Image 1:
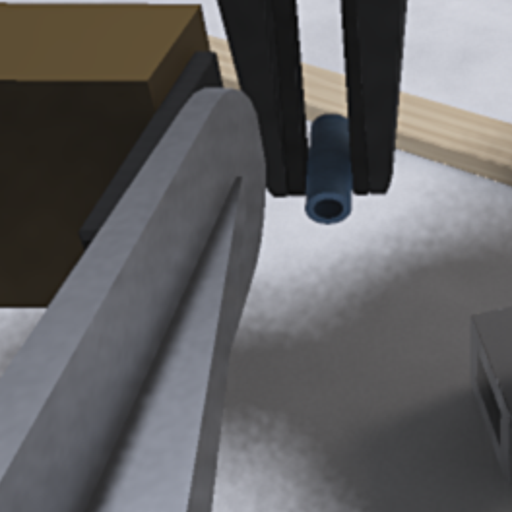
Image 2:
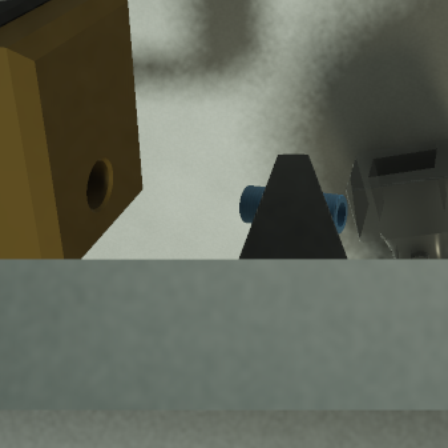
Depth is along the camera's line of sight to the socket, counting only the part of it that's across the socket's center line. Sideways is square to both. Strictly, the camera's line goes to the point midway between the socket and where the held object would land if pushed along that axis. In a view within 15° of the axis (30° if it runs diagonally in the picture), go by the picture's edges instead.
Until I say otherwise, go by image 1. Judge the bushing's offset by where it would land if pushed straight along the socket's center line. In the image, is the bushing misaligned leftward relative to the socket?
No
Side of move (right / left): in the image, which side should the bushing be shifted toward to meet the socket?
Left
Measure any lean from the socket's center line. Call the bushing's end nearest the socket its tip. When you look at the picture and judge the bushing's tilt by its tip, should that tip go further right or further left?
The tip should go further left.
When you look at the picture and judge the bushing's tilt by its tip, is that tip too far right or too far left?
The tip is too far right.
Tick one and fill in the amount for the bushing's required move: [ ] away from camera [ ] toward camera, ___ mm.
Toward camera, 15.6 mm
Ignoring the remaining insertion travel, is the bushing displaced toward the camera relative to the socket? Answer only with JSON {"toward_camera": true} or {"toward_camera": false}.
{"toward_camera": false}
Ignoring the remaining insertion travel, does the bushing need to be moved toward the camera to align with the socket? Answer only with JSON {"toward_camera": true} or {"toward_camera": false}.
{"toward_camera": true}
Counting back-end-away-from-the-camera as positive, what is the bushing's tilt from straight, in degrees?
-2.9 degrees
